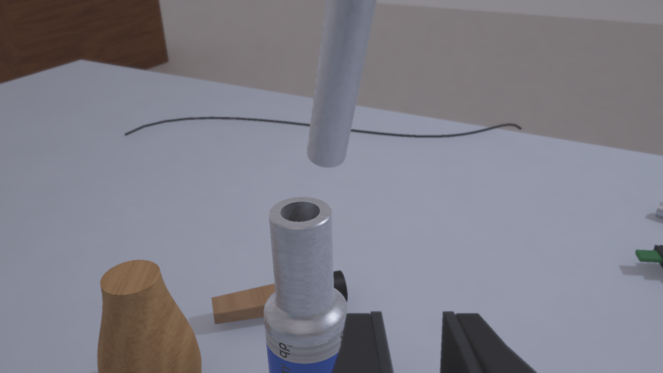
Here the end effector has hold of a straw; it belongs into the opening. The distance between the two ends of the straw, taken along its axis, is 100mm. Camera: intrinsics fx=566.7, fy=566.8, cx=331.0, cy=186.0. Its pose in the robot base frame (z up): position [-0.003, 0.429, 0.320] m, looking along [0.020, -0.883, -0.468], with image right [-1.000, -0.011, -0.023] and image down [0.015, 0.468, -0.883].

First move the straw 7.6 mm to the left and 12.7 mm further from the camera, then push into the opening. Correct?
Not yet. Tilt the straw's top 7 degrees to the left and 20 degrees further from the camera, pivoting on its leading end. Then make that move, and push it straight in.
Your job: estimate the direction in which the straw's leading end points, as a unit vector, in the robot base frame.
[0.15, -0.33, -0.93]
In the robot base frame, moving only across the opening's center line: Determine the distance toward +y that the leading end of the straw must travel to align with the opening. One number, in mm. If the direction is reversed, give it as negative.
-12.3
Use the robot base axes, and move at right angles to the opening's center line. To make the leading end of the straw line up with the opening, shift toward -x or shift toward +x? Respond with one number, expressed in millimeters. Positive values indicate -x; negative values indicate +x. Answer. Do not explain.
-8.4
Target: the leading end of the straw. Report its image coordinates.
(326, 153)
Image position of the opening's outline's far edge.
(300, 201)
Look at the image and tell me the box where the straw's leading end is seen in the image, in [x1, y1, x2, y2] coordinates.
[306, 140, 345, 167]
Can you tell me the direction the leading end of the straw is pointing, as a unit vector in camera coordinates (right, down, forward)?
[-0.12, 0.67, 0.73]
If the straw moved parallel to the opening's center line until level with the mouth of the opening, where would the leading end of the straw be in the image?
(328, 234)
